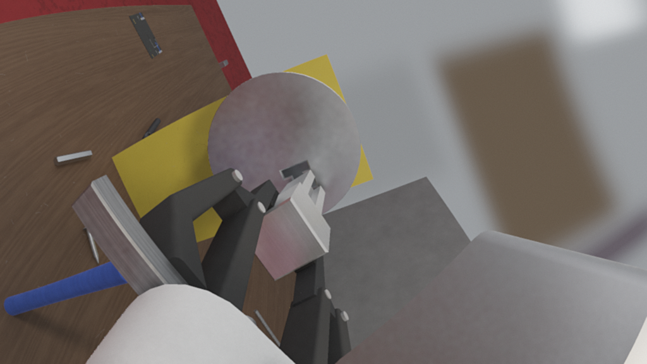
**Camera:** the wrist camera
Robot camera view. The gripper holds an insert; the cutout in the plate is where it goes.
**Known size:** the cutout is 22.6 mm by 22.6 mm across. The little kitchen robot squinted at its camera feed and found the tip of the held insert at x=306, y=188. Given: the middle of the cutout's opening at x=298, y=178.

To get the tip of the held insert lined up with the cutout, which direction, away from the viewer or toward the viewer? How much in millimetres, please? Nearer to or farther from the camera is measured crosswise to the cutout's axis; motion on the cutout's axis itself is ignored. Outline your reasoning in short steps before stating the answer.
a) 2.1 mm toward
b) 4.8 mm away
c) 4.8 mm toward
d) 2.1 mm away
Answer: Tip at x=306, y=188, cutout at x=298, y=178
Gap along the axis ≈ 4.9 mm
Pushed straight in, it lands at x=306, y=186
Its miss has a component of 5.7 px away from the viewer
Scale that way ≈ 1.18 px/mm
Offset = 5.7 / 1.18 = 4.8 mm
Answer: c
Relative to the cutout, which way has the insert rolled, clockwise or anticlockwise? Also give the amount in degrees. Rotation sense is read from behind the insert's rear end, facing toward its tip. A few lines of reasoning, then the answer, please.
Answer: Across its tip, its midline runs from x=298, y=176 to x=313, y=199
Matched to the cutout, that would run from x=301, y=175 to x=311, y=200
So it's rolled about 11° anticlockwise
Answer: anticlockwise, 11°
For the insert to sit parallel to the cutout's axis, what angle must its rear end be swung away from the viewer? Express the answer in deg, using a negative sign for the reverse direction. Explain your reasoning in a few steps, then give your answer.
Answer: Tip at x=306, y=188
50 mm back along its center line: x=298, y=205
If it were straight, that would be at x=302, y=212
The difference has a component of 5.7 px toward the viewer
At about 1.43 px/mm, that's 5.7 / 1.43 = 4.0 mm
Its rear end leans asin(4.0 / 50) = 5° that way, so its tip points away from the viewer
Answer: 5
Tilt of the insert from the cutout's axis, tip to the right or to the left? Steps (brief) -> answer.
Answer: Tip at x=306, y=188
50 mm back along its center line: x=298, y=205
If it were straight, that would be at x=302, y=212
The difference has a component of 5.0 px to the left
At about 1.55 px/mm, that's 5.0 / 1.55 = 3.2 mm
Its rear end leans asin(3.2 / 50) = 4° that way, so its tip points to the right
Answer: right
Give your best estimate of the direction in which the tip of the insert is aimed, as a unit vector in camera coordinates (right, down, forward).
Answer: [0.05, -0.20, 0.98]
